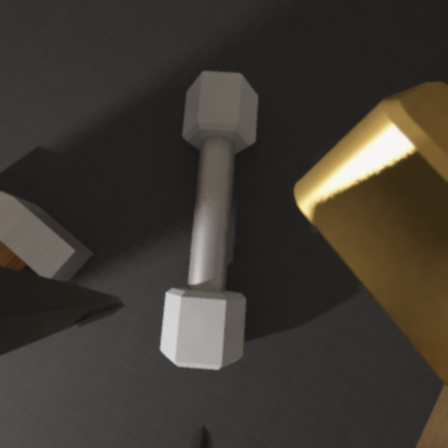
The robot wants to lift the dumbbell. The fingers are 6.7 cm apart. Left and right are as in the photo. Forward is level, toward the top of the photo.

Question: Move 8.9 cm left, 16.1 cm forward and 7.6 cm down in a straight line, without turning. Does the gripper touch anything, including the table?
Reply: Yes.
